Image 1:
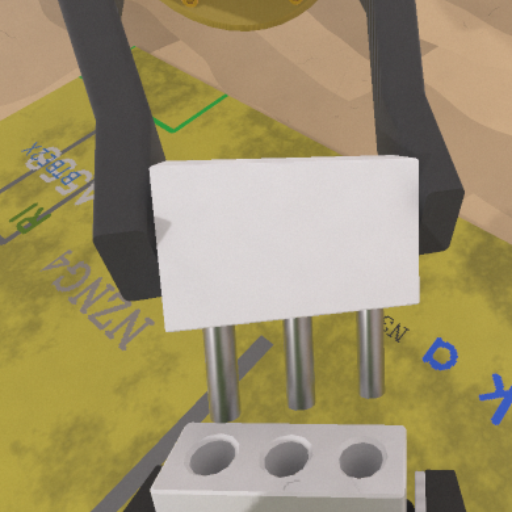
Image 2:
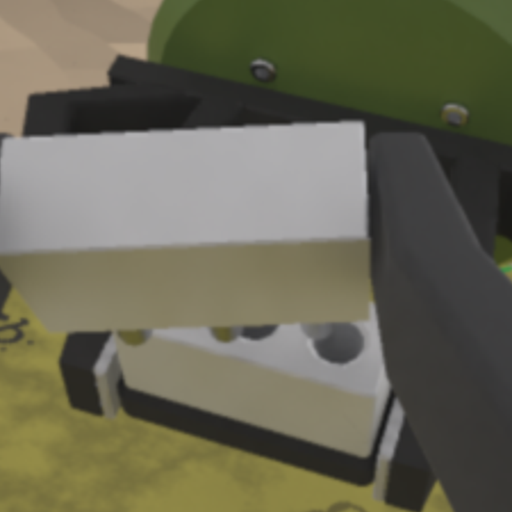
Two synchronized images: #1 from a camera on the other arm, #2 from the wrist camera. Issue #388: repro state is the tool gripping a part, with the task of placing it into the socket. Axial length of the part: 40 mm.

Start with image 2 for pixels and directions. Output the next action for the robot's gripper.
Tilt the part's rear end 4 degrees to the right and 11 degrees away from the viewer, pivoting on its leading end. Twist it 18 degrees clockwise, as seen from its rear end. Shift the part 3.9 mm to the right and 4.6 mm away from the viewer. Then slide it straight in.
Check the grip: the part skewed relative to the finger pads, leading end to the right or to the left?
right
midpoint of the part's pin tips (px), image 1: x=301, y=402
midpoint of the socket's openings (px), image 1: x=286, y=455
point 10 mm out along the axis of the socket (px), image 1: x=279, y=405
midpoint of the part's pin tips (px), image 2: x=226, y=325
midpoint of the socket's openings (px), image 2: x=254, y=315
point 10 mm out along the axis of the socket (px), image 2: x=252, y=274
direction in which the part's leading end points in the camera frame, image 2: [0.08, 0.44, 0.90]
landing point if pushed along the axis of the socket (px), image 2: x=228, y=346
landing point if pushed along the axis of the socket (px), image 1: x=304, y=428
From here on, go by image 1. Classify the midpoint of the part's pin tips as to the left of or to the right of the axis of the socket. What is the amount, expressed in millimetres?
right, 3.4 mm
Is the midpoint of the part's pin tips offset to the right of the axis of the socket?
yes
